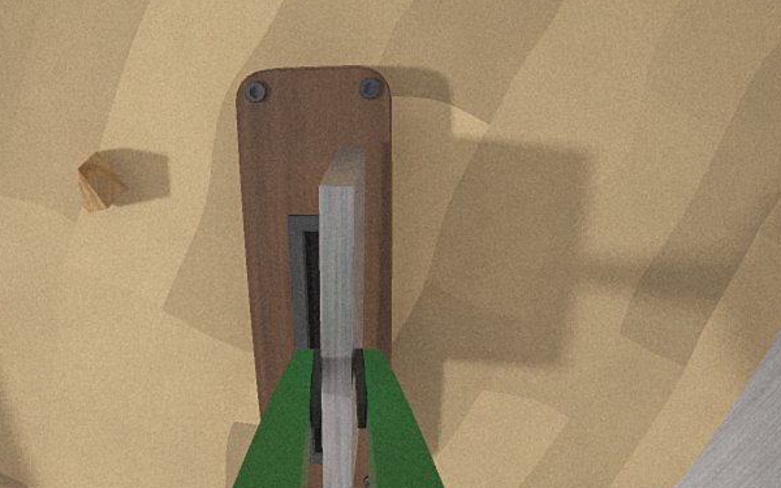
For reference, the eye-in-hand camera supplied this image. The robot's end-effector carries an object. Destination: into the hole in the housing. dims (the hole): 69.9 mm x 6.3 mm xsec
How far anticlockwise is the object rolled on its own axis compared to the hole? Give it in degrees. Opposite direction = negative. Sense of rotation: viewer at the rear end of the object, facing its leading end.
-1

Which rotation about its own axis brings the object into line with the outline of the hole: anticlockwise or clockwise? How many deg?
anticlockwise, 1°

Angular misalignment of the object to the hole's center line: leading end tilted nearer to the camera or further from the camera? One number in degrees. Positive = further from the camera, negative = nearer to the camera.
-1

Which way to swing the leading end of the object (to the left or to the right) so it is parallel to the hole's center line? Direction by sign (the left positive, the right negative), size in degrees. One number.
3

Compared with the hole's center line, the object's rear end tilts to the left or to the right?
left

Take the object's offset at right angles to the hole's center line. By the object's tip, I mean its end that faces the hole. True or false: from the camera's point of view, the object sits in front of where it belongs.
True

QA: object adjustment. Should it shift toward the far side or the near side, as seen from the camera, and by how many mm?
Far side, 24.8 mm

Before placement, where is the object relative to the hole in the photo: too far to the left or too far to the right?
It's too far to the right.
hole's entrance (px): [321, 352]
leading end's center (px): [351, 284]
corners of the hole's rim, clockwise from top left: [304, 232], [328, 231], [335, 454], [315, 453]
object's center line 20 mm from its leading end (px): [345, 317]
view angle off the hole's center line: 27°
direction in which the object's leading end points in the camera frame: [0.09, -0.38, 0.92]
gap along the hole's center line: 9.5 mm
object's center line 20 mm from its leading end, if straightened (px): [350, 316]
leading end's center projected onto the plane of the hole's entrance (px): [352, 271]
